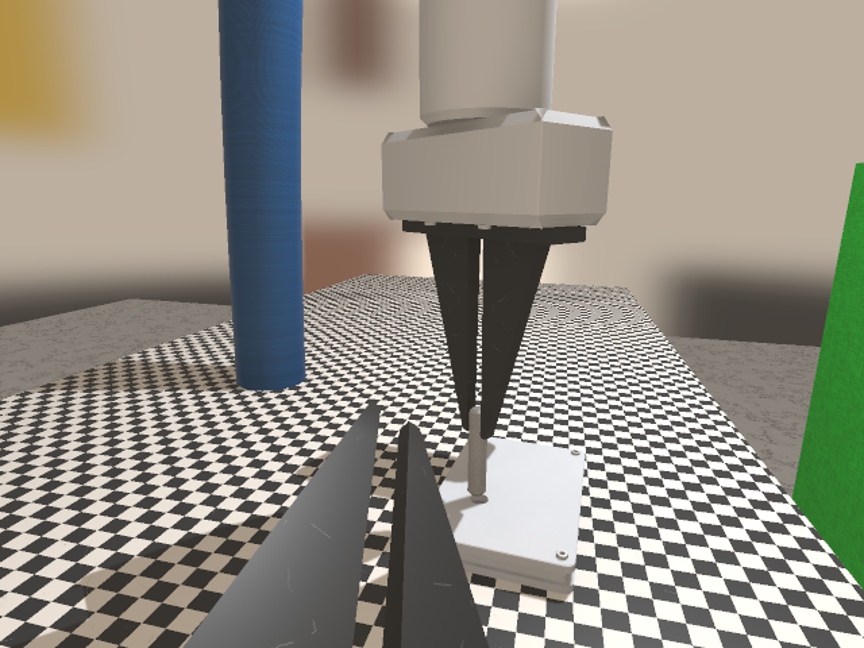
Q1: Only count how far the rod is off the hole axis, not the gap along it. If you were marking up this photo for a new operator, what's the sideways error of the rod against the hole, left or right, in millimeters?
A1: Left, 1.3 mm
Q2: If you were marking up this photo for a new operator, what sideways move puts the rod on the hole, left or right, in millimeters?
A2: Right, 1.3 mm
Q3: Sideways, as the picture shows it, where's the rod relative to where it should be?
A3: Too far left
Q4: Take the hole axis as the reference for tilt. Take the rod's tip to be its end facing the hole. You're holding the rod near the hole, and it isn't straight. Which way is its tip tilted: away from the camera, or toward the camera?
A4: toward
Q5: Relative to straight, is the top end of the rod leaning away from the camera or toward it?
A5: It leans 5 degrees away from the camera.
